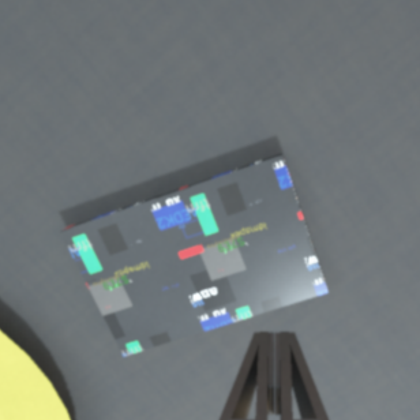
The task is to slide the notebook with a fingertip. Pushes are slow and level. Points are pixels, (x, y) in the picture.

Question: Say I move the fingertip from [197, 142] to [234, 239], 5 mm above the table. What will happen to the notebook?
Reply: It slides, and turns clockwise by about 25° (seen from above).
